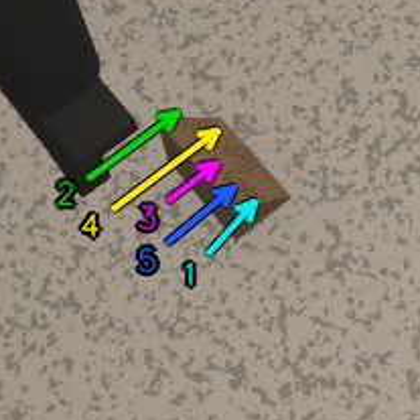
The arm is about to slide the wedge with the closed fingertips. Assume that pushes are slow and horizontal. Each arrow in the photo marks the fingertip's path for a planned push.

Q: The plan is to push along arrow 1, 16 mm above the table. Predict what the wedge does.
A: It slides, and turns counterclockwise by about 35° (seen from above).
